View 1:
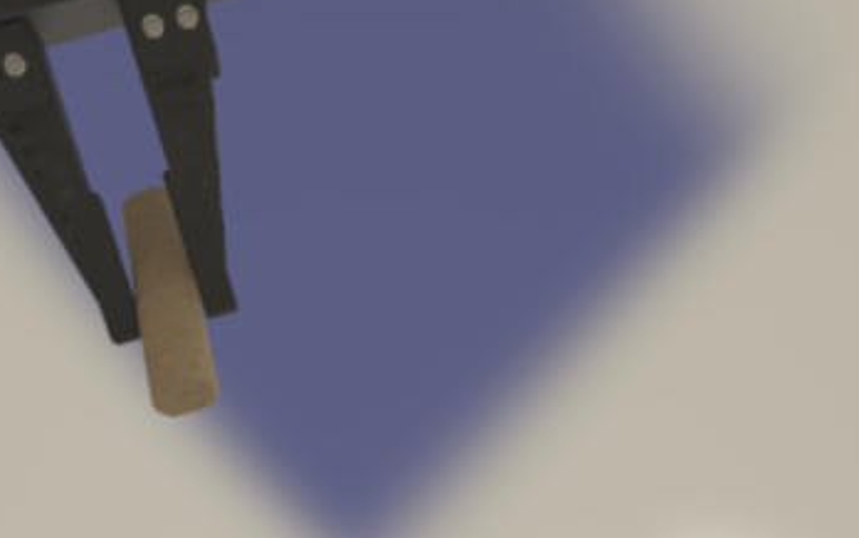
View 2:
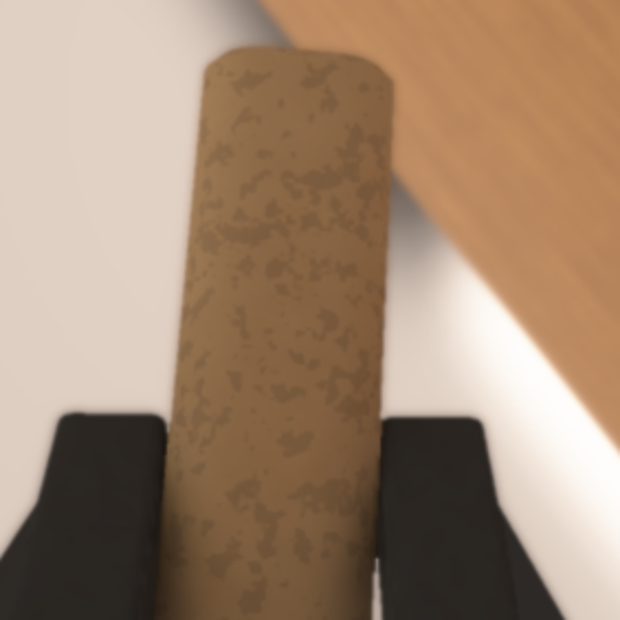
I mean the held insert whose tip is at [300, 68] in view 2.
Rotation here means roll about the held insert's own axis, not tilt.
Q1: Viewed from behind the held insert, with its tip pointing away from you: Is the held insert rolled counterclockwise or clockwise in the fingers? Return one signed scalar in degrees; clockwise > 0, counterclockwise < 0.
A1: 4
